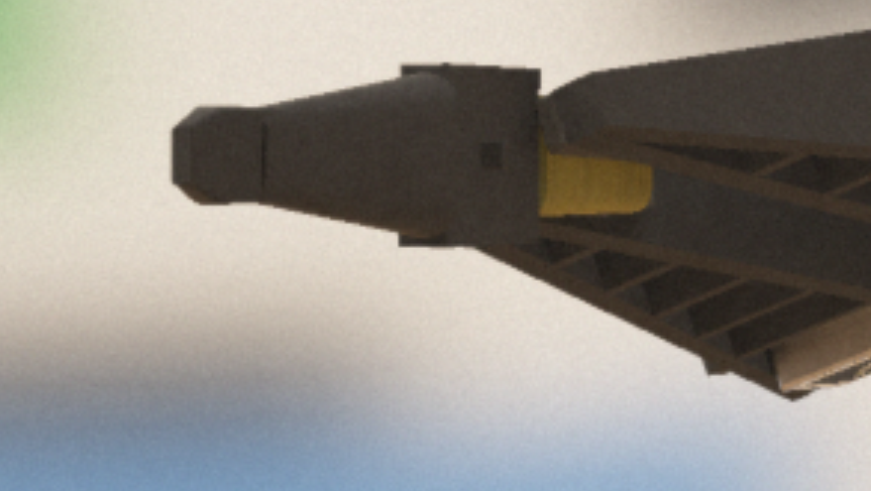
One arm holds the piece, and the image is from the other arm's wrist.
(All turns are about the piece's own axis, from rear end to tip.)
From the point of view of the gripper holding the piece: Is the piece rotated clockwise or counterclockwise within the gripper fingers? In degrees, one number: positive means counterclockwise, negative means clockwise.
22.4
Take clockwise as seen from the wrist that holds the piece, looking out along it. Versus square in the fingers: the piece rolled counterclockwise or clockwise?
Counterclockwise
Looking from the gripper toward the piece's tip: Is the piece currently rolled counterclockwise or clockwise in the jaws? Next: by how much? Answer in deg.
22.4° counterclockwise
